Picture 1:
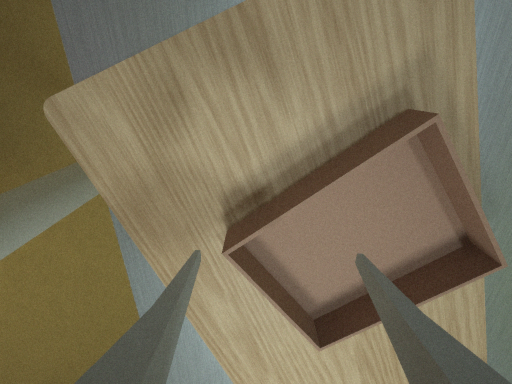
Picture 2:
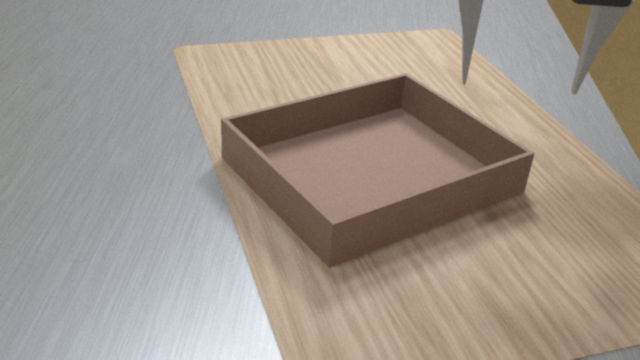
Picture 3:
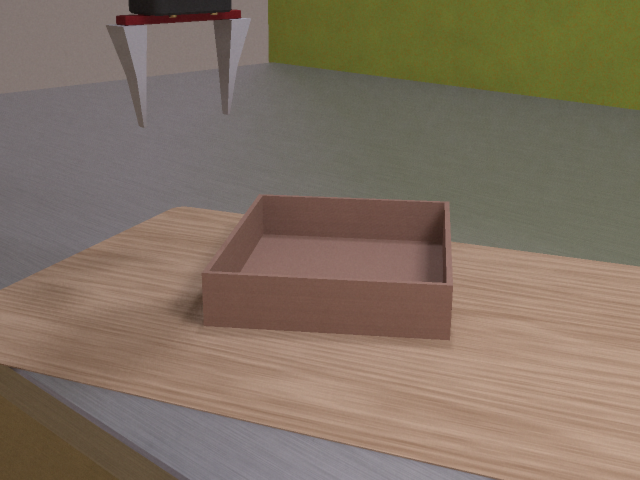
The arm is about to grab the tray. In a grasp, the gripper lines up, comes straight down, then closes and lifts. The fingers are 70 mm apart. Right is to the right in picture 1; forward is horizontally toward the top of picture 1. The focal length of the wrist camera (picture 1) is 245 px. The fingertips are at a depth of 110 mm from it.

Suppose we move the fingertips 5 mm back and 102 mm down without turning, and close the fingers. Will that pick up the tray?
No.

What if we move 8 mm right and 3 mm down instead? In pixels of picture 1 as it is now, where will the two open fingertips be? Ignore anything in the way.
(220, 251) and (372, 254)

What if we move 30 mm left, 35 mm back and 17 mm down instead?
(160, 285) and (283, 288)

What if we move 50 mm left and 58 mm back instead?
(119, 340) and (246, 343)

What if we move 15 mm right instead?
(233, 254) and (389, 258)
